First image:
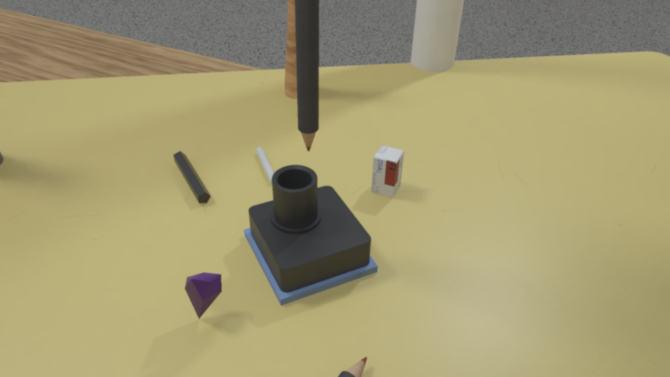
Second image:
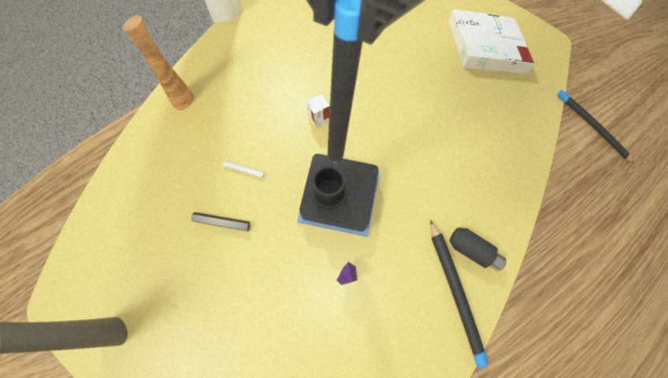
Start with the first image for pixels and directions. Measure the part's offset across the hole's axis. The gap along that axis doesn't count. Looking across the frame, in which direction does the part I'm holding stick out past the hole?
To the right.
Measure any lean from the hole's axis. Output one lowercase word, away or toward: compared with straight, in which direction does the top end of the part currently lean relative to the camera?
toward
